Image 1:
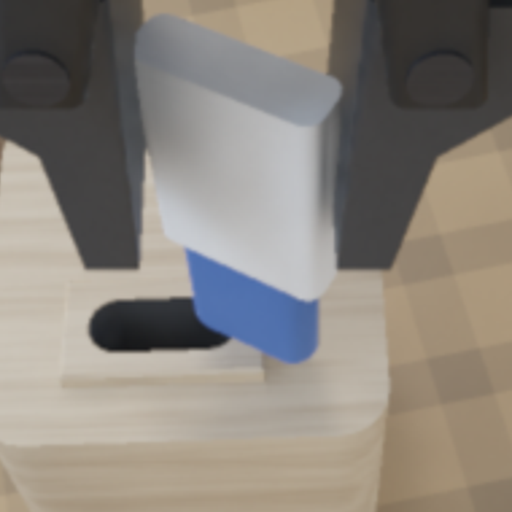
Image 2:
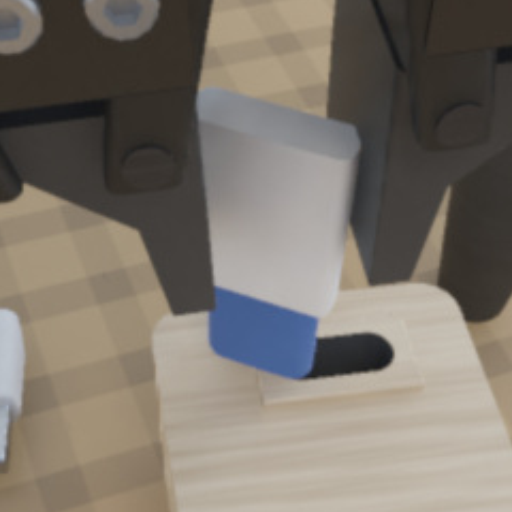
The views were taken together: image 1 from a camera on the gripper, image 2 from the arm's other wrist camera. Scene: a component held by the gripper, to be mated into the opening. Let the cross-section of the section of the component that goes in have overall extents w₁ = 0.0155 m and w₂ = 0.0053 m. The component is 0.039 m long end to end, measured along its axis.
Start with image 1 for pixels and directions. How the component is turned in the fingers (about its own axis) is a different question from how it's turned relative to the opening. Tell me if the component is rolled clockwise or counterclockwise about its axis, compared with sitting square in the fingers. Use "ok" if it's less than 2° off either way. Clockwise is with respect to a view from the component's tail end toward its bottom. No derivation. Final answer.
Clockwise
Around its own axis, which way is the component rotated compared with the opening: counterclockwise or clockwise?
Clockwise
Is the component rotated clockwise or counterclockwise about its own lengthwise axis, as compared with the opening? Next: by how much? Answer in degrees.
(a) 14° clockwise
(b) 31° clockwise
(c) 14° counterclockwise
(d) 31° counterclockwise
b
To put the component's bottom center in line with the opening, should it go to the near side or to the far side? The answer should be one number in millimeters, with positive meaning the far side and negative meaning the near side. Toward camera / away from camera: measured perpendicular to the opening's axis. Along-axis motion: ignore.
3
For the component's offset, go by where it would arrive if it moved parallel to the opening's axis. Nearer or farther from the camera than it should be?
nearer
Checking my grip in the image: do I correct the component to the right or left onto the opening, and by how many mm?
Left, 11 mm
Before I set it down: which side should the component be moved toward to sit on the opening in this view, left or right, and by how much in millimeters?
Left, 11 millimeters
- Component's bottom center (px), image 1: [256, 327]
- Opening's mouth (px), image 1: [162, 324]
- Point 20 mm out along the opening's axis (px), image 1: [137, 214]
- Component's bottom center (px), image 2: [259, 354]
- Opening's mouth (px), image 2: [335, 355]
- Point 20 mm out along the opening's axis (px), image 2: [353, 256]
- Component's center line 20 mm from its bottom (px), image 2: [266, 254]
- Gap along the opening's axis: 1 mm
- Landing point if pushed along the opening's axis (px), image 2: [259, 357]
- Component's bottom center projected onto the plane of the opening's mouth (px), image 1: [257, 330]
